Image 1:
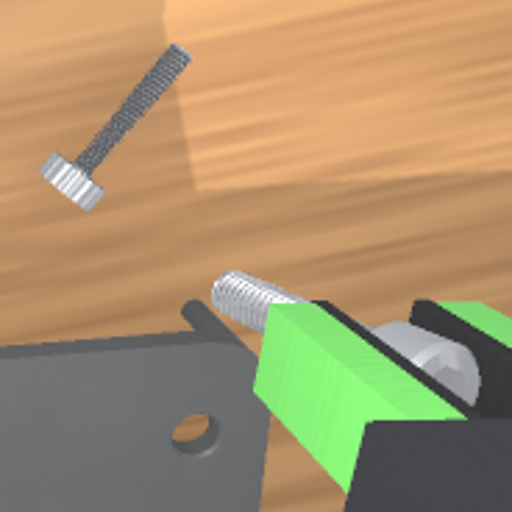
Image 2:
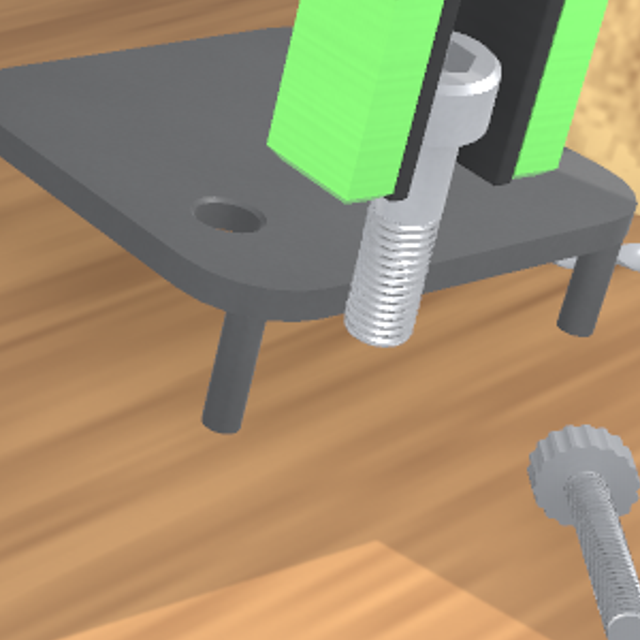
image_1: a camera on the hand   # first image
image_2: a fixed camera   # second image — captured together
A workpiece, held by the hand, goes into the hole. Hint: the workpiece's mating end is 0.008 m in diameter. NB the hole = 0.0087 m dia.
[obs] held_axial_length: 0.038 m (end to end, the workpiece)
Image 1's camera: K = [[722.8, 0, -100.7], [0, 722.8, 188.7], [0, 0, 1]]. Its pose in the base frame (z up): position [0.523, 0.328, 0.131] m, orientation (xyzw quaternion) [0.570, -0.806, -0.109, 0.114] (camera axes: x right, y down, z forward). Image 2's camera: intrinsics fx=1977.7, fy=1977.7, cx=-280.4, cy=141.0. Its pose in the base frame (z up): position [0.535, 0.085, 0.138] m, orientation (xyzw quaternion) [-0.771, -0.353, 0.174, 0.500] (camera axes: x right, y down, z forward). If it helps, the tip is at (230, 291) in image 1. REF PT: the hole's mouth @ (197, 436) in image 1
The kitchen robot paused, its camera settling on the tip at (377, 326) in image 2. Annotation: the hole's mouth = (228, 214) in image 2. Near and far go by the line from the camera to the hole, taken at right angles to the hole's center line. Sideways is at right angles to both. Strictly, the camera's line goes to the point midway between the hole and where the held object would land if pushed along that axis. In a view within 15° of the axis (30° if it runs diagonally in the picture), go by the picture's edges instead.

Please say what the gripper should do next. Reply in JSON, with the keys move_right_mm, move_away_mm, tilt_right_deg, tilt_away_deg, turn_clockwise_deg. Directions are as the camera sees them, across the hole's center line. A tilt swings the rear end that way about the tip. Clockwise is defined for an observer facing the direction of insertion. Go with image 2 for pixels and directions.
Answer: {"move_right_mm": -20.3, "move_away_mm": 21.9, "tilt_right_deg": 2, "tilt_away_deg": 12, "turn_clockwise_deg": 0}
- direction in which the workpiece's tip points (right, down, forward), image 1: [-0.22, -0.18, 0.96]
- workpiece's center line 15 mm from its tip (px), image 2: (401, 227)
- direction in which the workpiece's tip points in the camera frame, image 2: [0.02, 0.80, 0.60]
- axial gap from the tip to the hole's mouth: 0.9 mm
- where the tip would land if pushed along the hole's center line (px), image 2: (375, 332)
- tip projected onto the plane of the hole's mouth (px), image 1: (228, 289)
